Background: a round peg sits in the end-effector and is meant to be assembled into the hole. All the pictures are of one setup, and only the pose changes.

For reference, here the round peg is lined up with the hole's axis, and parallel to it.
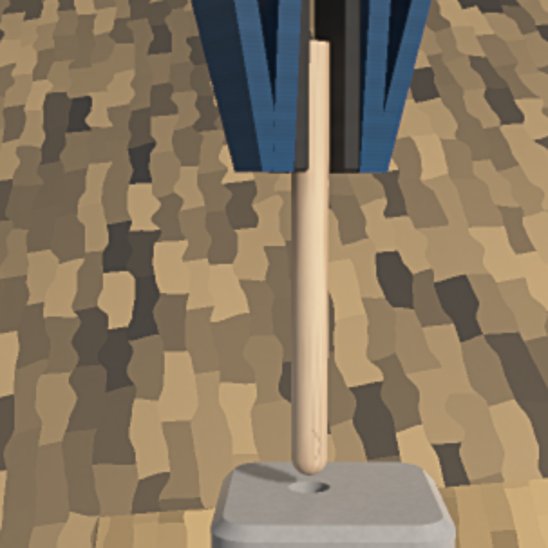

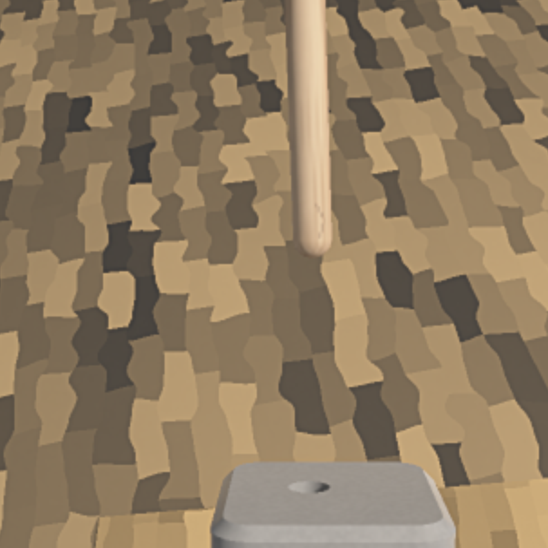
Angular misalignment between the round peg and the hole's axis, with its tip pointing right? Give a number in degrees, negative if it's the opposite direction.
2

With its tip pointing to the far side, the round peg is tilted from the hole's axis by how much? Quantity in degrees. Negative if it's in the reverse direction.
2

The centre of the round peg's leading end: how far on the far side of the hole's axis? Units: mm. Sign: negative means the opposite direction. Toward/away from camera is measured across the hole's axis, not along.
-3.8
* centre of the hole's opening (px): x=309, y=487

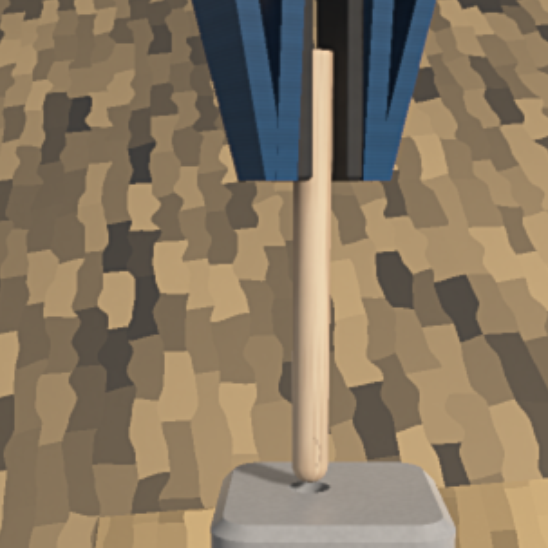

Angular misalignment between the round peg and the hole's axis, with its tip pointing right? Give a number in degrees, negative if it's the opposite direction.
0

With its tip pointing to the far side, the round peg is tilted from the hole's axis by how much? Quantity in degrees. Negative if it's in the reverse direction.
0

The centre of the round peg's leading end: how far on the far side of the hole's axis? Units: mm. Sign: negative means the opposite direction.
0.0
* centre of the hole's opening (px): x=309, y=487
